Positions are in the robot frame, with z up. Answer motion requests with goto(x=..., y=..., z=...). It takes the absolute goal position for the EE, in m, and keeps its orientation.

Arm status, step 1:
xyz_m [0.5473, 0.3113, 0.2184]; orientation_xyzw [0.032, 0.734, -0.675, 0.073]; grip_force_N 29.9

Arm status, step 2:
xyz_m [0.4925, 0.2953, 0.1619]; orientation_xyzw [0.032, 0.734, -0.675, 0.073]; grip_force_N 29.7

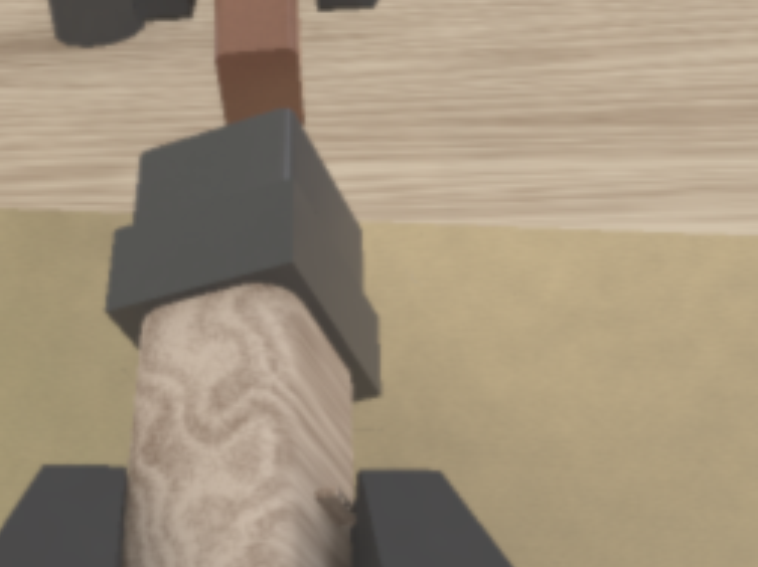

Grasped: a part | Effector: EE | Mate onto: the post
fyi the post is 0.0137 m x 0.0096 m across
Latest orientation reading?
[0.032, 0.734, -0.675, 0.073]
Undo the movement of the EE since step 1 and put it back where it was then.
goto(x=0.5473, y=0.3113, z=0.2184)
